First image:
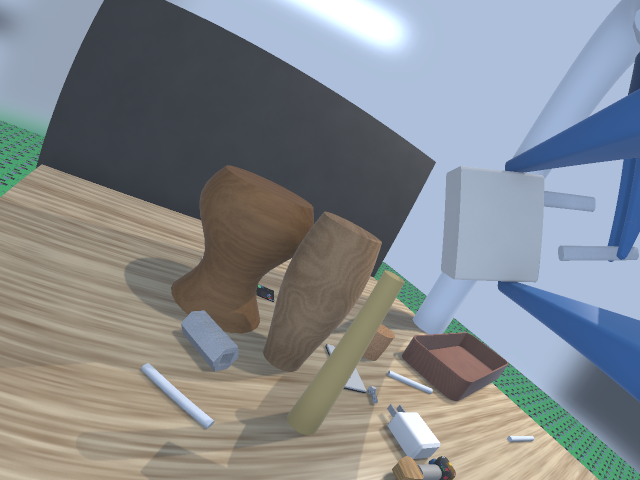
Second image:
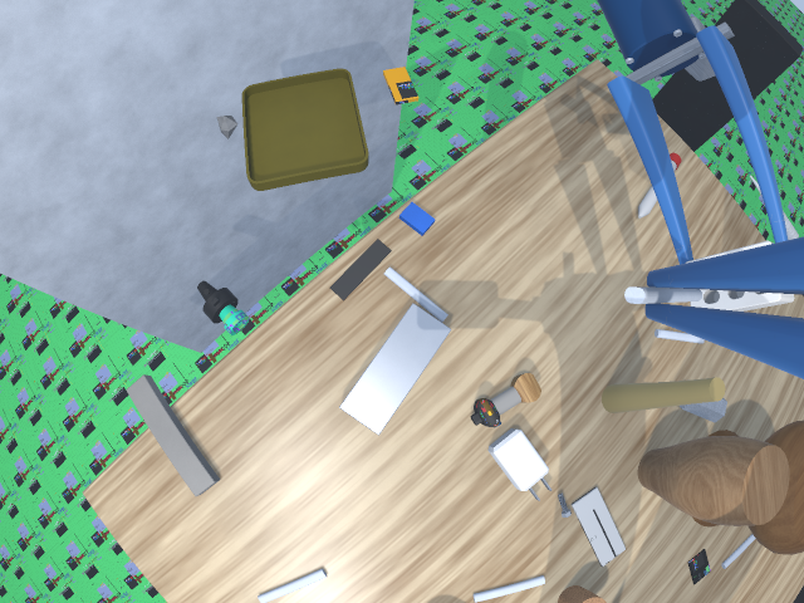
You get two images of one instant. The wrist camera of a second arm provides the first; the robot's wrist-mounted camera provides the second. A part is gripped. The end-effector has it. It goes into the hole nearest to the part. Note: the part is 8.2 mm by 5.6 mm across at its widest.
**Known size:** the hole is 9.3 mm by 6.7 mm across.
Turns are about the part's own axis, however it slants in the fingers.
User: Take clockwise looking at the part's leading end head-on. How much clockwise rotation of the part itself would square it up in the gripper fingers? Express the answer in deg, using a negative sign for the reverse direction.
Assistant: 3

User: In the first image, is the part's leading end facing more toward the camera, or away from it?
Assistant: toward
